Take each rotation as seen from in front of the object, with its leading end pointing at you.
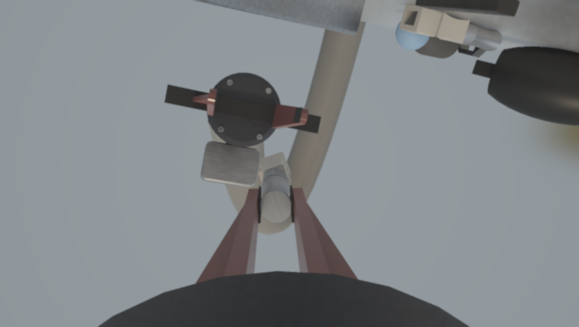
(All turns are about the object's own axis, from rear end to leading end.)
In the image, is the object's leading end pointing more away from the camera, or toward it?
Away
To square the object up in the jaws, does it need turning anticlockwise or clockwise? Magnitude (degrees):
Anticlockwise, 18 degrees
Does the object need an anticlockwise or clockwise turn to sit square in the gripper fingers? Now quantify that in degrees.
Anticlockwise, 18 degrees
